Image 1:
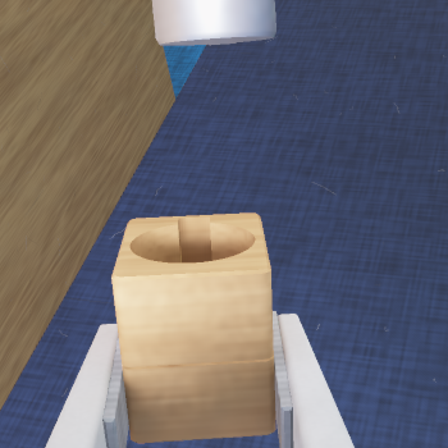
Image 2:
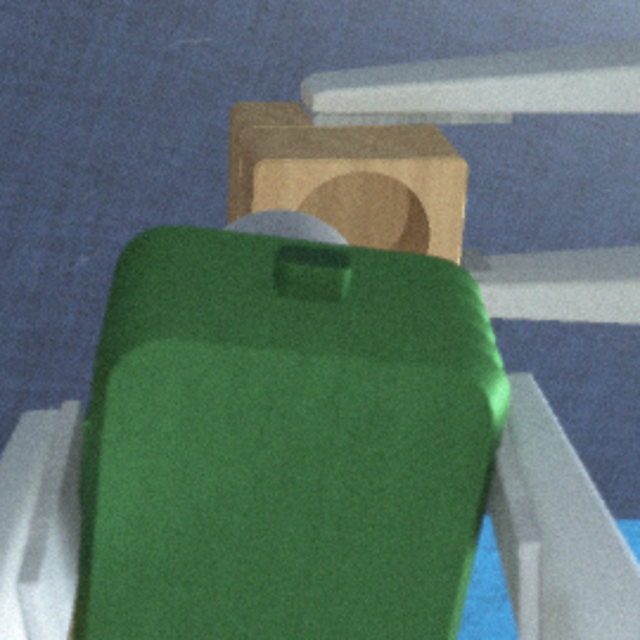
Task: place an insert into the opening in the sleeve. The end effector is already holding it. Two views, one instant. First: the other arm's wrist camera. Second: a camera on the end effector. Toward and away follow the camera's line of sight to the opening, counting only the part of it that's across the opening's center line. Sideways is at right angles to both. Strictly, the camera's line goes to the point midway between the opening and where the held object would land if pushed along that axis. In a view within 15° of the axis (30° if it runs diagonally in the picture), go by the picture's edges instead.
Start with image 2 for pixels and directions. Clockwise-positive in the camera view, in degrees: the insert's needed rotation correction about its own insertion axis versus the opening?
-5°
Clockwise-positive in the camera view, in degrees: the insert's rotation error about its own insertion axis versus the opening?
5°
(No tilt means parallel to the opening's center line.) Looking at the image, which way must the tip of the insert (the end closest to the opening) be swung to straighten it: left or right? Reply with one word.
left
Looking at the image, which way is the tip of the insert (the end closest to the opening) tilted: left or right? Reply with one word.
right
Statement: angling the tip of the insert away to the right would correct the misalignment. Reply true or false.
false
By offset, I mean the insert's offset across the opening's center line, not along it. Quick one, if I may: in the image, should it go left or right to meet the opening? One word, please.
right
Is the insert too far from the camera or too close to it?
Too close to the camera, by 10.1 mm.
